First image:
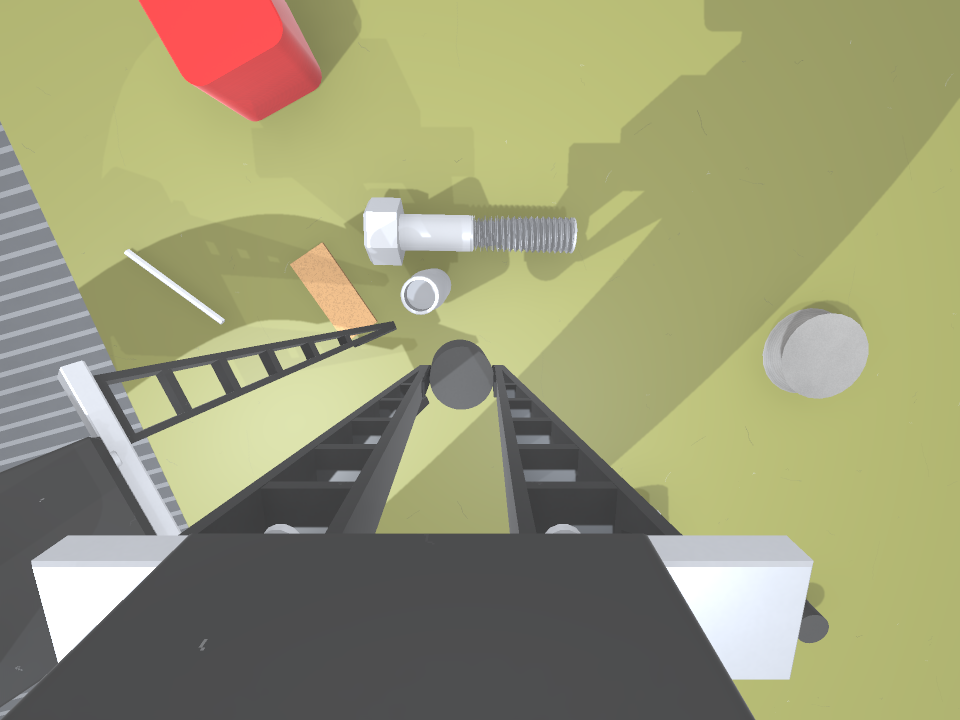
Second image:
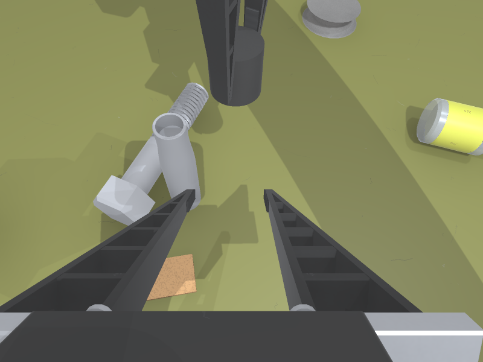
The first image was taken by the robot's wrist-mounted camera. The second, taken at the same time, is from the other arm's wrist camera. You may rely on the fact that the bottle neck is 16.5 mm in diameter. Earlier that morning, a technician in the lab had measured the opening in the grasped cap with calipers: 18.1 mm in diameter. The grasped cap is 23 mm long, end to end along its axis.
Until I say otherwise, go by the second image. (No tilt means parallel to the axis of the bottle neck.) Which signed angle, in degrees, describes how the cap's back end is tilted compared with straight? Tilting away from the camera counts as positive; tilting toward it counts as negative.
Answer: +4.5°
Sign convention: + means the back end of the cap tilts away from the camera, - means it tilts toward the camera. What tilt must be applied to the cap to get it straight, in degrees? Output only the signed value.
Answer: -4.5
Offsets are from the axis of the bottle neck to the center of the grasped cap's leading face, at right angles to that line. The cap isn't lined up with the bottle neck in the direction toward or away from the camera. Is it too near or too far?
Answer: Too far
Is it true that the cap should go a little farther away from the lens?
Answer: No
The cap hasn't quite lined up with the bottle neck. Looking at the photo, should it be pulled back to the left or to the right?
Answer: It should be pulled back to the left.
